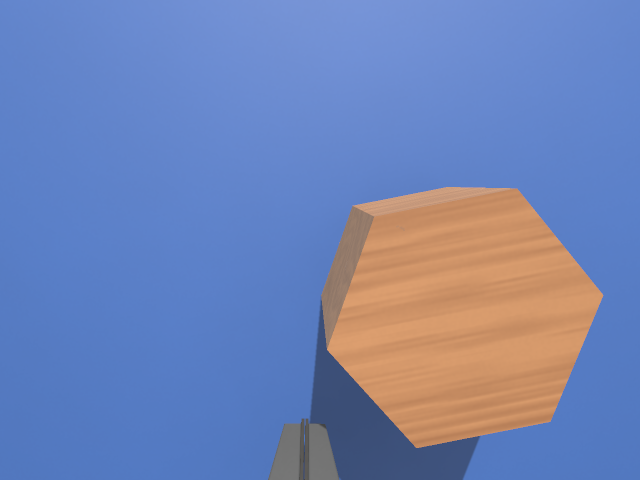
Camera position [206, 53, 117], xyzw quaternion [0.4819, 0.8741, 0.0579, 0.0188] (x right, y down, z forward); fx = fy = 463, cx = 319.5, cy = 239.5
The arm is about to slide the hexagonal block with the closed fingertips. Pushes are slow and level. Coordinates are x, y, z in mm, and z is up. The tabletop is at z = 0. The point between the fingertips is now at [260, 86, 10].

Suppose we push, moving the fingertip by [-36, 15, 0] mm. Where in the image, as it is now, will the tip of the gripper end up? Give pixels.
[437, 353]

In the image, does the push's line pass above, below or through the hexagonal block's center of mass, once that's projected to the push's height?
Below it

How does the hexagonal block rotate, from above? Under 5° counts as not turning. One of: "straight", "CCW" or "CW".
CCW

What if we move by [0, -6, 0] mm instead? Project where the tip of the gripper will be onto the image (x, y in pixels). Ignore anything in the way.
[281, 431]
